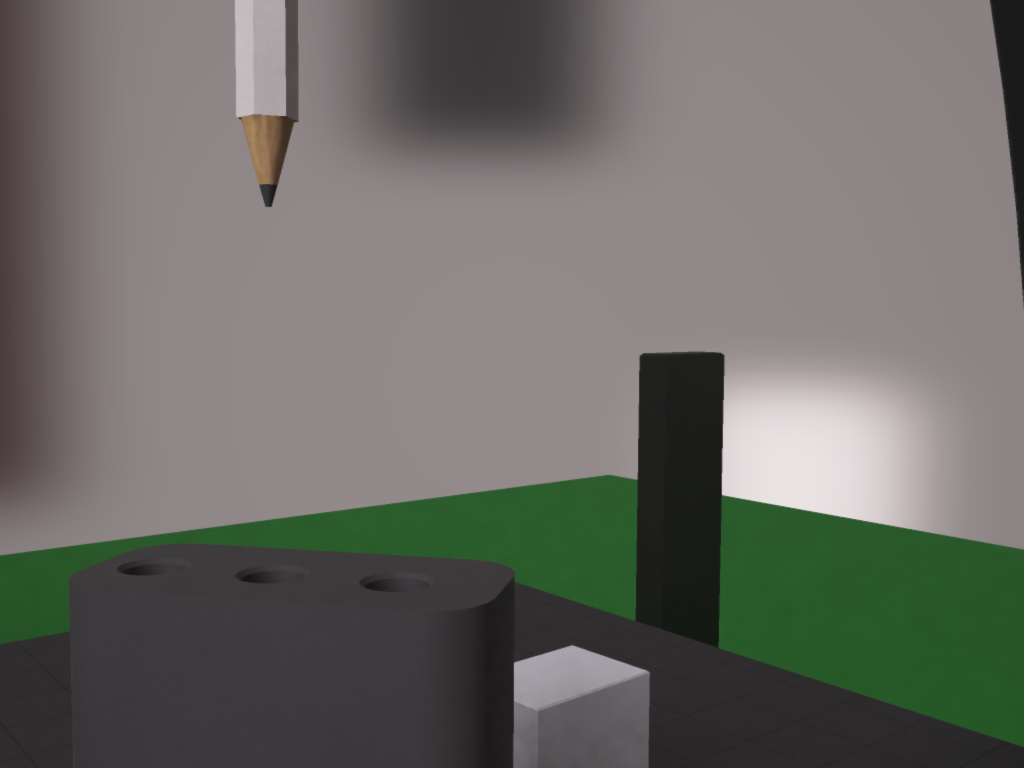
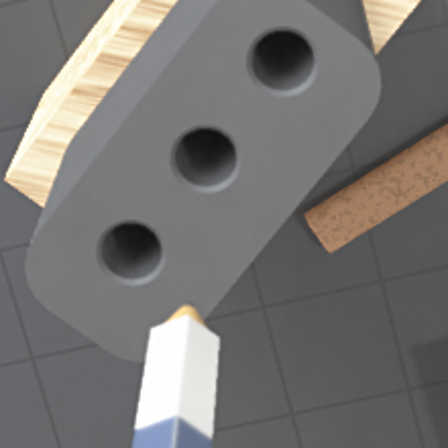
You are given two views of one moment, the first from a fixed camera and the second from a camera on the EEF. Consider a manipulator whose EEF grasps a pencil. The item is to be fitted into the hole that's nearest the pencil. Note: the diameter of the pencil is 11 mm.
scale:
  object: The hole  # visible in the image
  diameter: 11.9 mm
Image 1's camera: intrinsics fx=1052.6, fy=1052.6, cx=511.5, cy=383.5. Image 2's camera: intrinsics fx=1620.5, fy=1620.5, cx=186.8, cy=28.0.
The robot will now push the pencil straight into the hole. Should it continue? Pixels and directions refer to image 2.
Yes. It's lined up and straight, so push it straight in.
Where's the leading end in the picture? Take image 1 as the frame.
[268, 206]
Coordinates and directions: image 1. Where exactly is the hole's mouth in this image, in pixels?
[273, 573]
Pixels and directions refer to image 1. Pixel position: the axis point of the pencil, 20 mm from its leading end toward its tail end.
[267, 94]
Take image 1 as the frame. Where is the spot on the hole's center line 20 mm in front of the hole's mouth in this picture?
[271, 466]
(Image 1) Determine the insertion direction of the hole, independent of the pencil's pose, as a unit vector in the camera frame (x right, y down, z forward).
[-0.01, 1.00, 0.07]
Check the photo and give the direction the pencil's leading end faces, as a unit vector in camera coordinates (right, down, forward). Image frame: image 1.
[-0.01, 1.00, 0.07]
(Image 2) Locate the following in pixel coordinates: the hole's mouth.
[205, 159]
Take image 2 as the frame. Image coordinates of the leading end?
[189, 305]
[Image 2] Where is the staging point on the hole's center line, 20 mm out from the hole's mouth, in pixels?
[201, 195]
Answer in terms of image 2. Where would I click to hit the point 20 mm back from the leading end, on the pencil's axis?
[181, 365]
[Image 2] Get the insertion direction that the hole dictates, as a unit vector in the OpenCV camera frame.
[0.05, -0.25, 0.97]
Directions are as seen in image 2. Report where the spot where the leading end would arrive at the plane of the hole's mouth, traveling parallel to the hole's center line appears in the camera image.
[205, 158]
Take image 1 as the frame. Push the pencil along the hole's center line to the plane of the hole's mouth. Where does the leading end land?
[272, 573]
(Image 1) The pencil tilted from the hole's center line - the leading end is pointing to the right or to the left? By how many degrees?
0 deg
